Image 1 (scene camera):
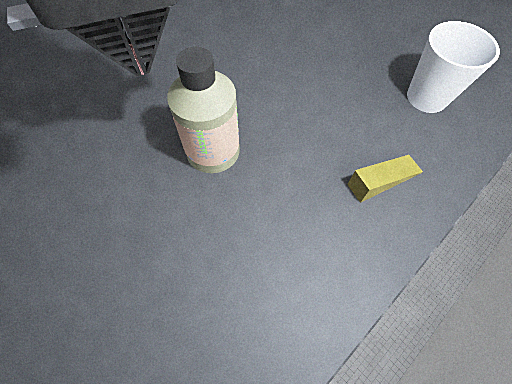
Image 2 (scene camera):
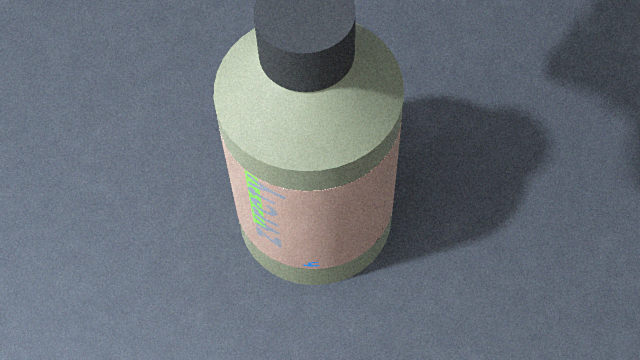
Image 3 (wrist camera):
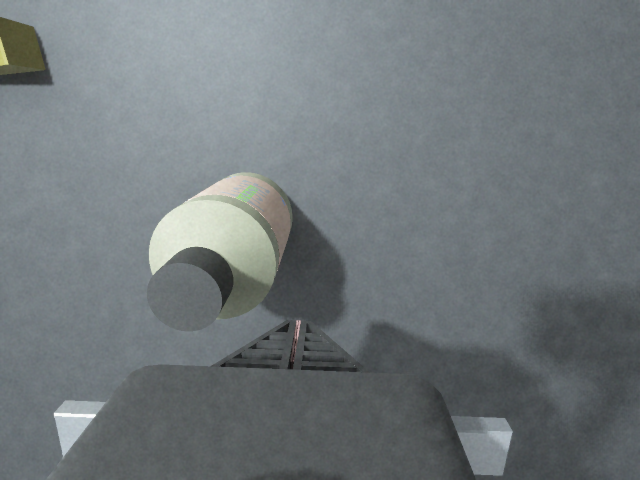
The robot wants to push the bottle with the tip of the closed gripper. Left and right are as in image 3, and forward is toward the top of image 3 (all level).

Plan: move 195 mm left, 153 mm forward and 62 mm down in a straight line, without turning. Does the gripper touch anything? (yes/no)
yes
